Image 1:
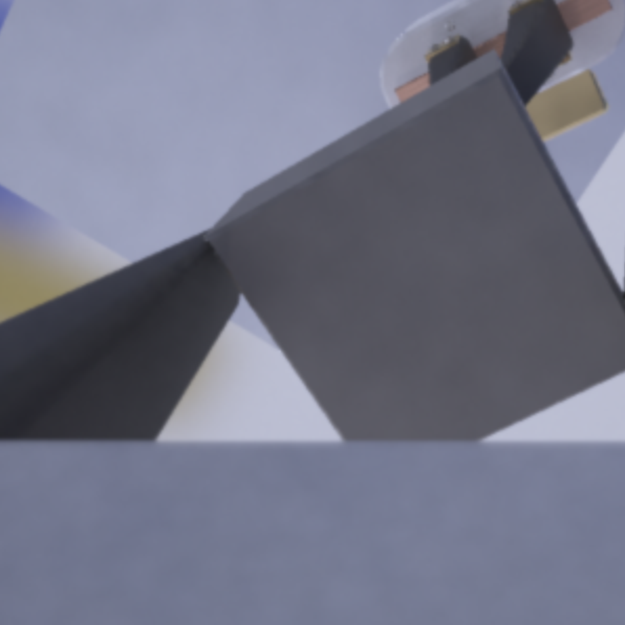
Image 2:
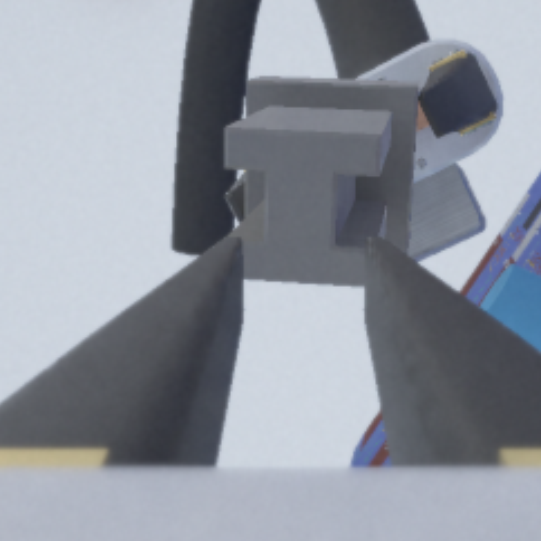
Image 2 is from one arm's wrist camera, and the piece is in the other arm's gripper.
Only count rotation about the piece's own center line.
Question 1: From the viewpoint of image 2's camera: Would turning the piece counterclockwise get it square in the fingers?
Yes
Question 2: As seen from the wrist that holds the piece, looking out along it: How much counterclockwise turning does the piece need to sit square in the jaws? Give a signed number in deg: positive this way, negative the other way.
-30
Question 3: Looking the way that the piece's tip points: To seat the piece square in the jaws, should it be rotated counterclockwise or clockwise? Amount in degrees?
Clockwise, 30°
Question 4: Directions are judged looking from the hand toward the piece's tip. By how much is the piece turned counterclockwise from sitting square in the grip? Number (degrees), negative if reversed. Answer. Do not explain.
30
